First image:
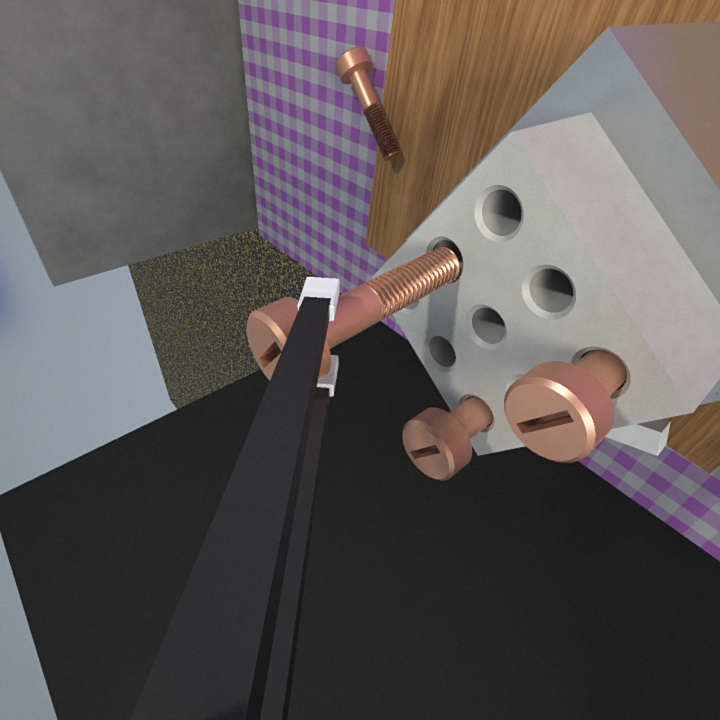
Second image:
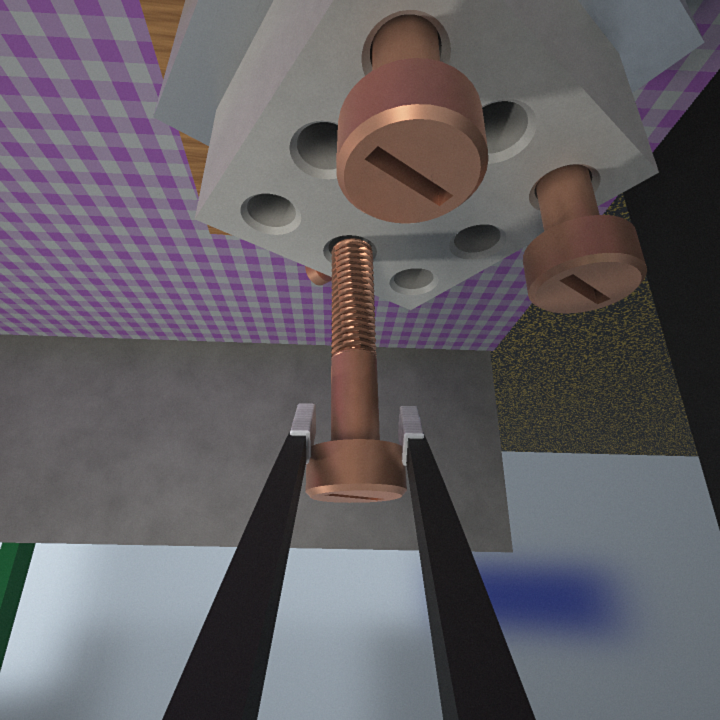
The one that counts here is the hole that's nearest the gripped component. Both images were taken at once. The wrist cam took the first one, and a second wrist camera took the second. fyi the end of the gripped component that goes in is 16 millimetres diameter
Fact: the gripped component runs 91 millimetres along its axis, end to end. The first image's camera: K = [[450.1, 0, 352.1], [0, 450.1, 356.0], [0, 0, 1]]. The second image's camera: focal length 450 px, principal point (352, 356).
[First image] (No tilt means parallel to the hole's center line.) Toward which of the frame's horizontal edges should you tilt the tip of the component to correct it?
Toward the bottom edge
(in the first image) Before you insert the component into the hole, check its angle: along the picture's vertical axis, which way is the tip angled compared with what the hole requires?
Up
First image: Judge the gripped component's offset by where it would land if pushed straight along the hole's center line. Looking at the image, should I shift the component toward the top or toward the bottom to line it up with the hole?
Shift it toward the top of the image.
